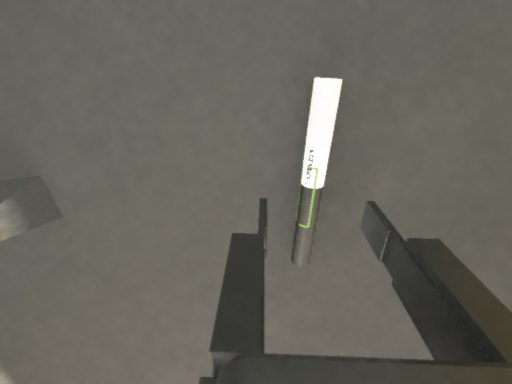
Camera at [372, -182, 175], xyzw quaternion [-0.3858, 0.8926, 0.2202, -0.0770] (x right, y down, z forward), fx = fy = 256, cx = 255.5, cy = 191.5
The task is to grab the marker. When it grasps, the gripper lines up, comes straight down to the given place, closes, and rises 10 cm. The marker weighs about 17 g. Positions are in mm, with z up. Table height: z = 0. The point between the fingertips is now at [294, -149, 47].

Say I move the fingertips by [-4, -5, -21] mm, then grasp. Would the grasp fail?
Yes.

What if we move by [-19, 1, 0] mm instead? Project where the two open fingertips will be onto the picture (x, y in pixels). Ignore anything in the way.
[286, 232] and [379, 234]
